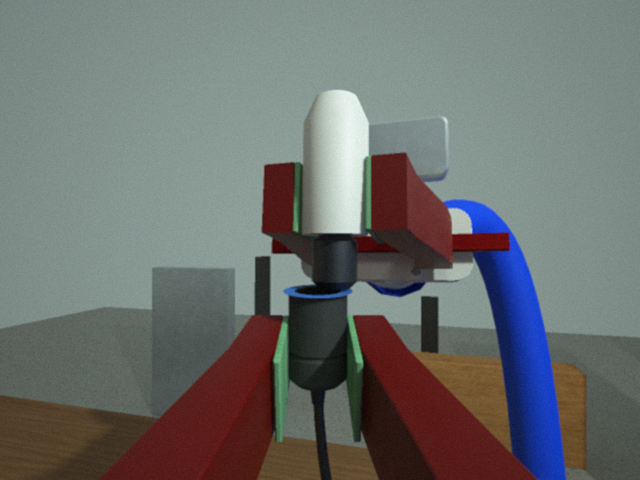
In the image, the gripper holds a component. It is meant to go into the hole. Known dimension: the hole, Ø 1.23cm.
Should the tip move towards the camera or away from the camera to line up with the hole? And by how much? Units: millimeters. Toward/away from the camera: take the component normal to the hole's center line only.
towards, 1 mm
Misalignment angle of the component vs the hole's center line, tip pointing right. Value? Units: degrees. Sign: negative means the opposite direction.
-0.5
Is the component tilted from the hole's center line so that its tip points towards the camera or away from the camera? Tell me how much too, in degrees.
towards, 6.1 degrees
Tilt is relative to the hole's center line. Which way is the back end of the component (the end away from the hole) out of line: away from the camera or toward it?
Away from the camera
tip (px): [334, 288]
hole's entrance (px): [317, 290]
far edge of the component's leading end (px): [334, 286]
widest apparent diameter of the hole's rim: 47 px
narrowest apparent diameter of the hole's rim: 9 px
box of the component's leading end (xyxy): [318, 286, 350, 289]
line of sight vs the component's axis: 85.5 degrees
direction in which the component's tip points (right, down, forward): [-0.01, 1.00, -0.05]
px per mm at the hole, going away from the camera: 0.7
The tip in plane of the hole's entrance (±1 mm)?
yes
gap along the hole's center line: 1 mm
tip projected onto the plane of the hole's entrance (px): [334, 290]
